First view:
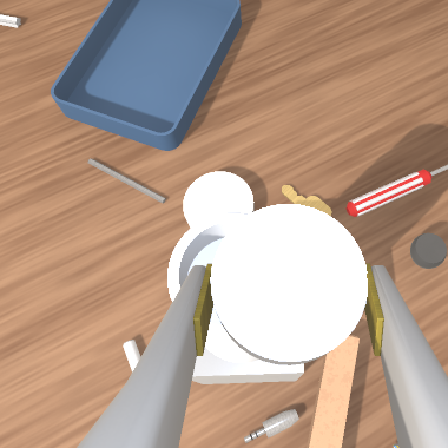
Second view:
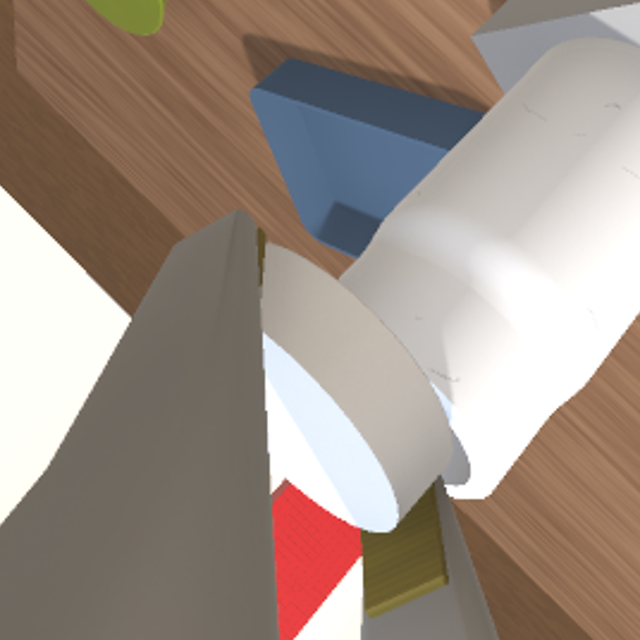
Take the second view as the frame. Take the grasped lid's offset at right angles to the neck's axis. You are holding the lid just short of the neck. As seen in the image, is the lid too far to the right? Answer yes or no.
No

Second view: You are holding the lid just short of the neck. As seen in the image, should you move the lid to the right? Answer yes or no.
Yes

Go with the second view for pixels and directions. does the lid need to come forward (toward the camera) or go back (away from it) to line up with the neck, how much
back, 16.8 mm

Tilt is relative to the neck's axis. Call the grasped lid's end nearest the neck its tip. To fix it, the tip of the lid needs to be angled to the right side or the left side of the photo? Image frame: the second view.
It needs to be angled to the left side.
